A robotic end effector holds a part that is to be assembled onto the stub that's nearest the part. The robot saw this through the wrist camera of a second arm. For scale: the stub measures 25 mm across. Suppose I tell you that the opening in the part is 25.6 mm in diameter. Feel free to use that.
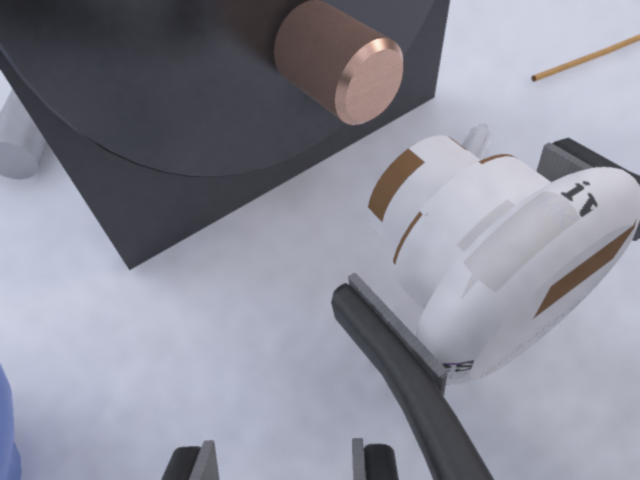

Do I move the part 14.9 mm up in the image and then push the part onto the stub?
No. Tilt the part's back end 3 deg up in the image and 3 deg away from the camera, pivoting on its leading end. Then make that move, and guide it straight on.
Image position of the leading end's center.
x=413, y=185
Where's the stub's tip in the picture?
x=374, y=87
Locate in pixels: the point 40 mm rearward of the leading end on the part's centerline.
x=537, y=296
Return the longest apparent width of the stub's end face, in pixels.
80 px
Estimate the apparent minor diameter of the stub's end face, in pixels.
46 px
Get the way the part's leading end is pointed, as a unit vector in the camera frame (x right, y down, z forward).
[-0.55, -0.64, 0.54]
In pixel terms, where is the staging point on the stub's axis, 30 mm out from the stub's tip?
x=457, y=141
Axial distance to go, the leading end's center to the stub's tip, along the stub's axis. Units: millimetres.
27.3 mm
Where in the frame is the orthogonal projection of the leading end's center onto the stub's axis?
x=449, y=135
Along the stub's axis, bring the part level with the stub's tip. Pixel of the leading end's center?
x=344, y=133
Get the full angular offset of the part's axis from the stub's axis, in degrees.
5 deg
